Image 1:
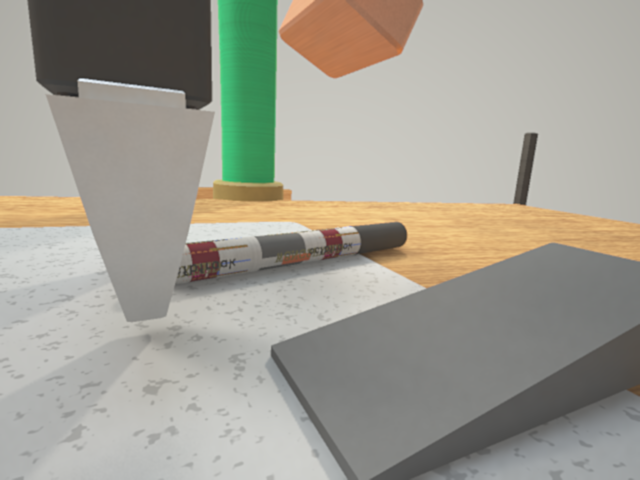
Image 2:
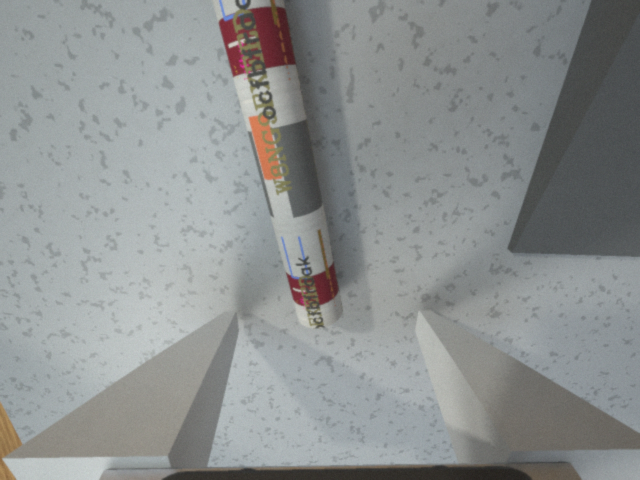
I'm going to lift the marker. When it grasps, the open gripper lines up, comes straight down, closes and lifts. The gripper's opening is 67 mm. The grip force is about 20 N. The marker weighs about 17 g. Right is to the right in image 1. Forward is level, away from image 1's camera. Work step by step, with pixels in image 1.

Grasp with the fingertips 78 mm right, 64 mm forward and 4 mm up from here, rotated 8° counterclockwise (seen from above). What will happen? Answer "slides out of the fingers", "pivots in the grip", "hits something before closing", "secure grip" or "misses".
Open fingertips: (307, 232) and (385, 258)
Their height above the table: 7 mm
Way in: clear.
The fingers overlap it by 9 mm from their tips.
Width at the pads: 15 mm
Once gripped, the pads press on it head-on.
Weight: about 17 g
Center of mass: (307, 246), 23 mm horizontally from the middle of where it's gripped
The pads can hold that.
Answer: secure grip
